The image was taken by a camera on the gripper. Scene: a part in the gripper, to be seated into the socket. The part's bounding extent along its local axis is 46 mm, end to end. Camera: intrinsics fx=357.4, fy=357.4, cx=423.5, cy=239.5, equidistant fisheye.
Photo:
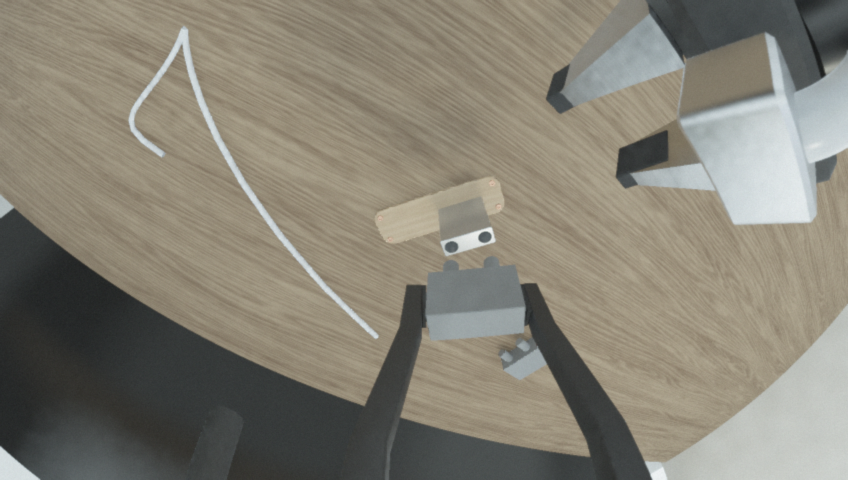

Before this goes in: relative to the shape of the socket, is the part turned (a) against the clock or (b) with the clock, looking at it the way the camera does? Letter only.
b
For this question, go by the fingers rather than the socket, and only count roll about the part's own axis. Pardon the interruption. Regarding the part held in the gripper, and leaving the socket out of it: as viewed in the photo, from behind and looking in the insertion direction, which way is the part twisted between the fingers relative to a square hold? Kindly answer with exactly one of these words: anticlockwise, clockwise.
anticlockwise
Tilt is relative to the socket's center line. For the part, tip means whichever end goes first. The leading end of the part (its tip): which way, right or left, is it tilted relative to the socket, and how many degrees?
Right, 3°
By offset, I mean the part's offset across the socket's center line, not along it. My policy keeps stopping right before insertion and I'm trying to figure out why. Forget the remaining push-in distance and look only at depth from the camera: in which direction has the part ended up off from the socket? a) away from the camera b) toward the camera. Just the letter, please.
b
